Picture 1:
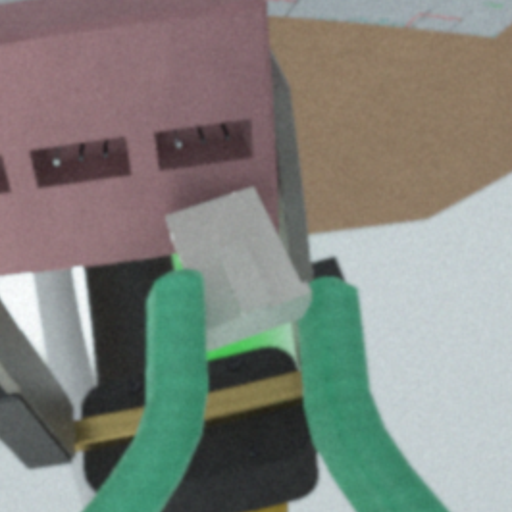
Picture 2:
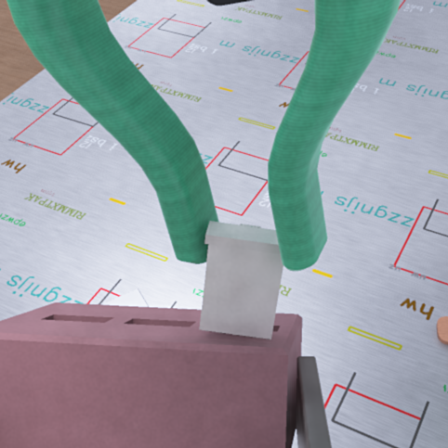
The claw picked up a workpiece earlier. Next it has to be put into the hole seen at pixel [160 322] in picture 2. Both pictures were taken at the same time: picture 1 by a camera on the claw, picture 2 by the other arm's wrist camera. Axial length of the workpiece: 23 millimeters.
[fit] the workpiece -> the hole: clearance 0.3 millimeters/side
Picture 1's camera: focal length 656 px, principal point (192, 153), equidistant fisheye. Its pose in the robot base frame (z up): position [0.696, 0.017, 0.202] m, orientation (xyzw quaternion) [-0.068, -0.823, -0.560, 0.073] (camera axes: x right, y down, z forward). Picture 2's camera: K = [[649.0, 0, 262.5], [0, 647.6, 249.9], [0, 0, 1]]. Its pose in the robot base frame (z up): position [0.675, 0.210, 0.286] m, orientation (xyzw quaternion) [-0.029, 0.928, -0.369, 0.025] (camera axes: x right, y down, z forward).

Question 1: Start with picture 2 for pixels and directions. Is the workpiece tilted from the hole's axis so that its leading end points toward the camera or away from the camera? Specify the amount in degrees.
22° away
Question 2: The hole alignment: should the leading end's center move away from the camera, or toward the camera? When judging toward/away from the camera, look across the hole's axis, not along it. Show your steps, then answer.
Picture 2: leading end at (236, 327), hole at (160, 322)
Picture 1: leading end at (211, 212), hole at (80, 162)
Let g be the gap along the axis, d the offset away from picture 2's camera, and s the offset to the right in picture 2
s ≈ 17.4 mm
In picture 2 it looks -1.1 mm out along the axis: 0.98 g + 0.18 d - 0.01 s = -1.1
In picture 1 it looks 6.7 mm out along the axis: 0.44 g - 0.8 d - 0.4 s = 6.7
Solving: g = 2.0 mm, d = -16.0 mm
Answer: Away
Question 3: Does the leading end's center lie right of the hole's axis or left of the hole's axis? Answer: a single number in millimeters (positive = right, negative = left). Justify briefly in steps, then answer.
Leading end at (236, 327), hole at (160, 322)
Gap along the axis ≈ 2.1 mm
Pushed straight in, it lands at (236, 336)
Its miss has a component of 75.9 px right
Scale that way ≈ 4.36 px/mm
Offset = 75.9 / 4.36 = 17.4 mm
Answer: 17.4
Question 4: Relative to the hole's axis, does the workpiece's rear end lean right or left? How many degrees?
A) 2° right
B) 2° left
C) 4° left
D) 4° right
D
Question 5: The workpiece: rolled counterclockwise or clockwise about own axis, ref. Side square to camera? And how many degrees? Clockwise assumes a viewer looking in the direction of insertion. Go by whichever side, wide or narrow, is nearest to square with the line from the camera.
0°
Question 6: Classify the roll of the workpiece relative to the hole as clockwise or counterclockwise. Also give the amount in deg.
7° counterclockwise
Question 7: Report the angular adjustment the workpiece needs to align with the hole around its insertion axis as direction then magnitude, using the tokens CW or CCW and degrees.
CW 7
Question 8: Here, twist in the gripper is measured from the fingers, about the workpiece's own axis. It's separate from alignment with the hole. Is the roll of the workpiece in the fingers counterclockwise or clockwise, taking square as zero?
Counterclockwise
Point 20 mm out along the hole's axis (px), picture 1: (76, 226)
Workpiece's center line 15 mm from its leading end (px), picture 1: (241, 281)
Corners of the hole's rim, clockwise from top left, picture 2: (123, 323), (132, 318), (196, 321), (189, 327)
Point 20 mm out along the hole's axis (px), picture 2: (161, 240)
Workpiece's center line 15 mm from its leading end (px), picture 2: (244, 267)
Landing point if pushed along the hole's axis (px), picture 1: (209, 205)
